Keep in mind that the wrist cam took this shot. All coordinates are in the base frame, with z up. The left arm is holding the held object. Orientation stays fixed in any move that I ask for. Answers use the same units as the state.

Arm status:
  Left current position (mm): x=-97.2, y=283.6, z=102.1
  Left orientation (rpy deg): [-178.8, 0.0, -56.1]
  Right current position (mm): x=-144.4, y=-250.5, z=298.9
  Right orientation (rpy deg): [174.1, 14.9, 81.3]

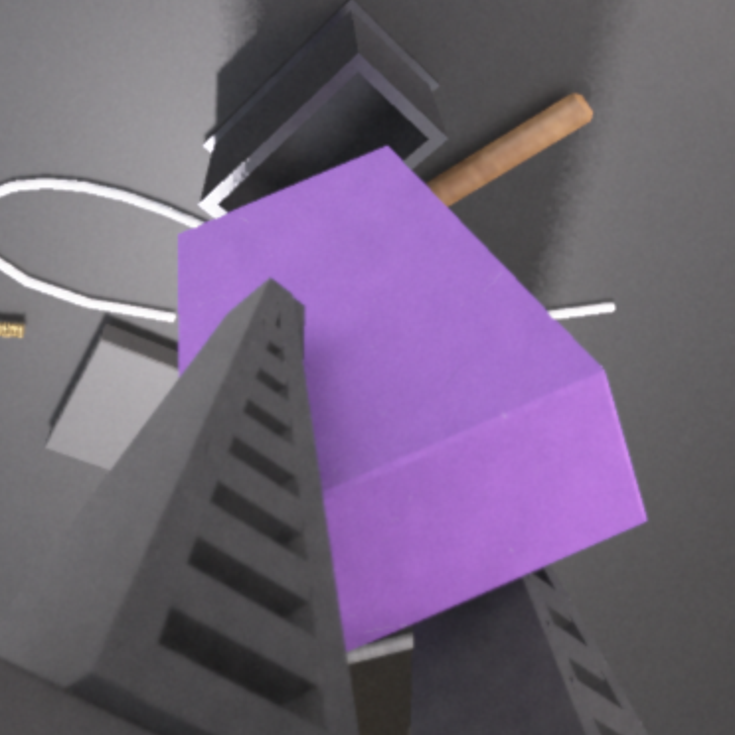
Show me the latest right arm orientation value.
[174.1, 14.9, 81.3]
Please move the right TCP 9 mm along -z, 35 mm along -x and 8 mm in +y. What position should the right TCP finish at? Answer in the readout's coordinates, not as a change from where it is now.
x=-179.4, y=-242.5, z=289.9
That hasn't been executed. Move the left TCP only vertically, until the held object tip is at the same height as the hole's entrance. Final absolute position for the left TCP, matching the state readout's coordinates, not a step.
x=-97.2, y=283.6, z=67.8
